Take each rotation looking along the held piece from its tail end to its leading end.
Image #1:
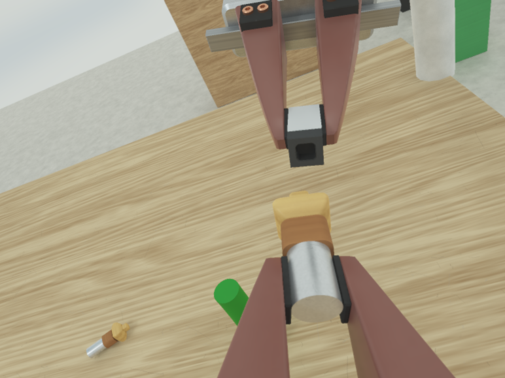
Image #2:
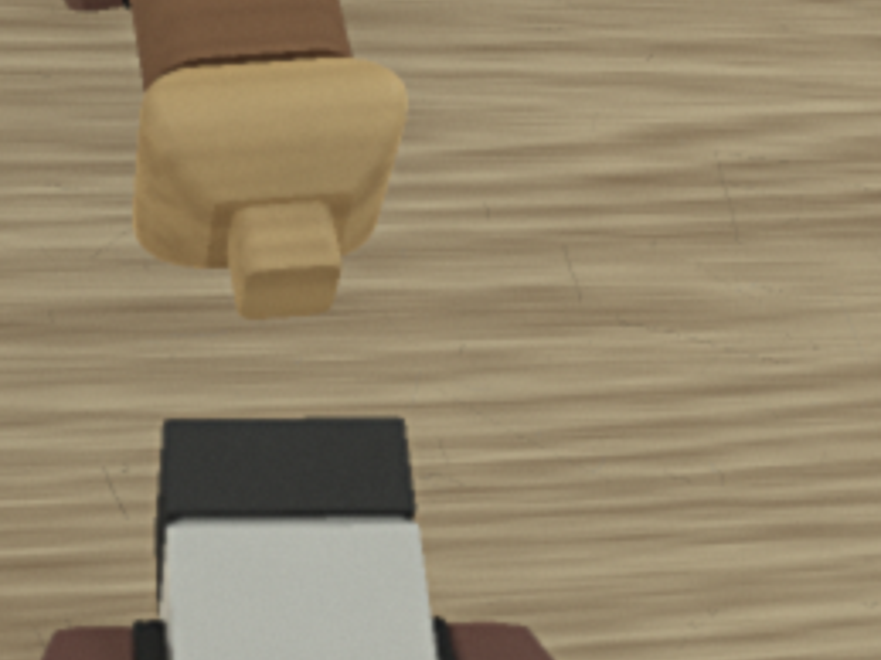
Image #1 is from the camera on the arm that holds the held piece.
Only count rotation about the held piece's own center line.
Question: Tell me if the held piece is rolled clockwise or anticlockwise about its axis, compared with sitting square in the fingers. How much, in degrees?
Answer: Anticlockwise, 8.2°

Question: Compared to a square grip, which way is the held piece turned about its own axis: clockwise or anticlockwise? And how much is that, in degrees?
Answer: Anticlockwise, 8.2°
